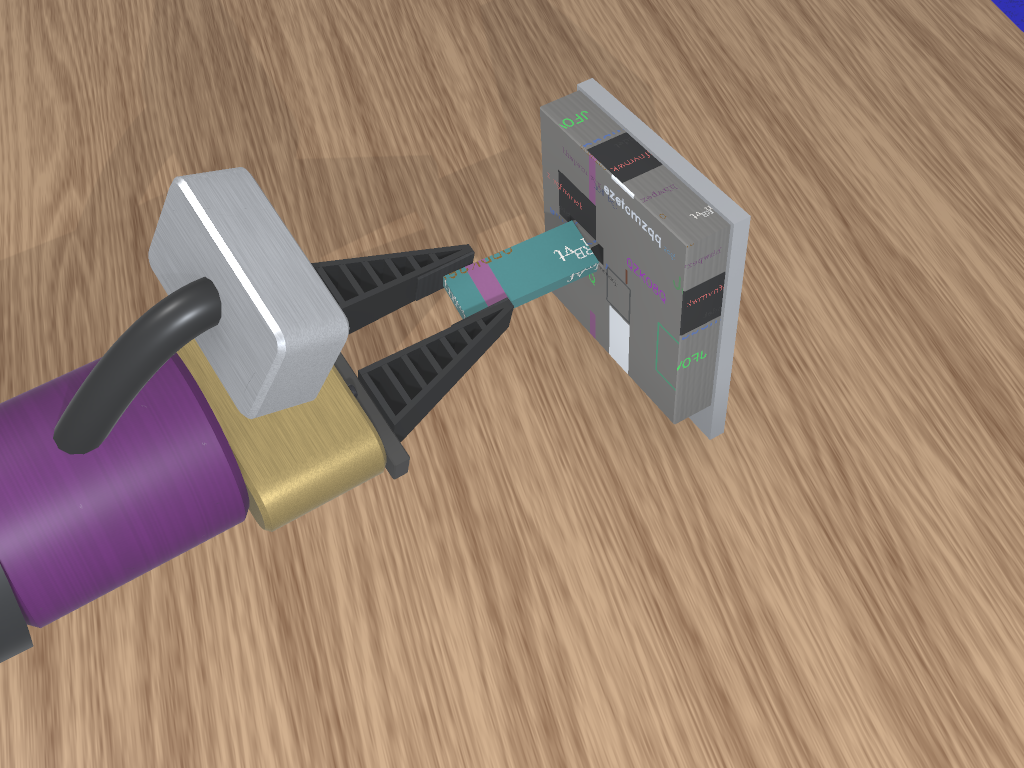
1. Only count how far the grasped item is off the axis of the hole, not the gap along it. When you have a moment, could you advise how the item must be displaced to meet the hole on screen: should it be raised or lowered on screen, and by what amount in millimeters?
Raised, 2 mm
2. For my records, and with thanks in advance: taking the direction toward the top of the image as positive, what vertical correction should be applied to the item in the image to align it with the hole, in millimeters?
+2 mm
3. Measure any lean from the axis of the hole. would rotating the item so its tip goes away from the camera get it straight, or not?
yes
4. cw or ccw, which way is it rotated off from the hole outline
cw
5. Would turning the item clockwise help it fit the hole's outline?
No.
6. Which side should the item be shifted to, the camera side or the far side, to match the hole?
The far side, 1 mm.
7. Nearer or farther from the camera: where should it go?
farther
